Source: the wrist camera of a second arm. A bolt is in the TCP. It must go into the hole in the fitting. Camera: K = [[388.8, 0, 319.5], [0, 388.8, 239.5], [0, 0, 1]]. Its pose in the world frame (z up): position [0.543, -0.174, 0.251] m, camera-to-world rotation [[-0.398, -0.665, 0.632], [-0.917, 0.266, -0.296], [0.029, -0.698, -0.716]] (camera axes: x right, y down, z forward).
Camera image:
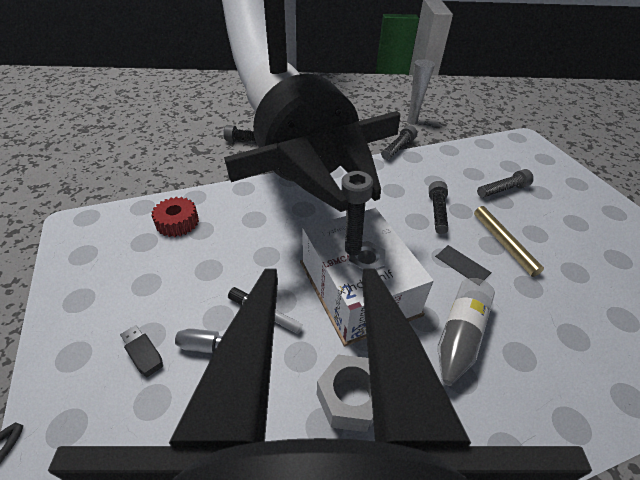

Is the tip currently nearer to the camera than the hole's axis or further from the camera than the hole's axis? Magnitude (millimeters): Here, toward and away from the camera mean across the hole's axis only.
3 mm nearer
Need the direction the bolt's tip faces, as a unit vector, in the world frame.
[0.01, -0.06, -1.00]
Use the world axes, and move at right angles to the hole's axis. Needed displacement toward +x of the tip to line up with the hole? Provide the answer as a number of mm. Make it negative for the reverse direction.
-3
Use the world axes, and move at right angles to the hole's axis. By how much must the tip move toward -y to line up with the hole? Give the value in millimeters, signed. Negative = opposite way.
+10
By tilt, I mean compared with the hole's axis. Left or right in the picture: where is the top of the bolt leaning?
Left
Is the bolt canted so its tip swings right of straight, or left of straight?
Right
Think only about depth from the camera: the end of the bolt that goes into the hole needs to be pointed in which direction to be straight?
Toward the camera
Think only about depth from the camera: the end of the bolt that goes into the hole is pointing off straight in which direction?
Away from the camera
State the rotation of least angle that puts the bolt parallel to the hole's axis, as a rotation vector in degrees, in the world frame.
[4, 1, 0]
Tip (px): (353, 249)
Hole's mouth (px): (367, 255)
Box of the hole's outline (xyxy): [357, 248, 376, 262]
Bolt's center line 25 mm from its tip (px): (354, 224)
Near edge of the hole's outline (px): (366, 261)
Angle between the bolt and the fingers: 90°
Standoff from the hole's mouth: 6 mm
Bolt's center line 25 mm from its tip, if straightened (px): (356, 223)
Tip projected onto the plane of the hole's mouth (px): (352, 255)
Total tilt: 4°
